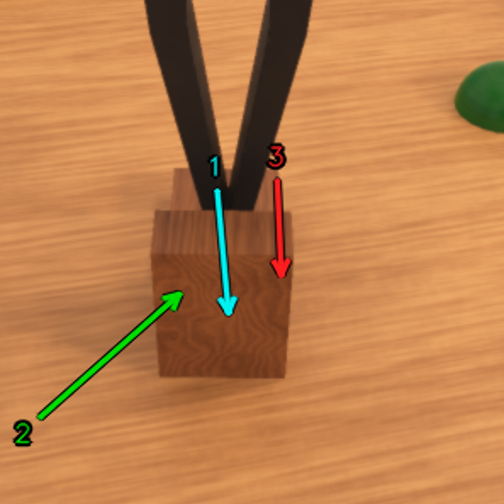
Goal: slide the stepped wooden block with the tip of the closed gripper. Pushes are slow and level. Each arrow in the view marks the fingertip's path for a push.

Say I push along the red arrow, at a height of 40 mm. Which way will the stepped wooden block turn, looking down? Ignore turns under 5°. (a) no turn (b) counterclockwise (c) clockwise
c
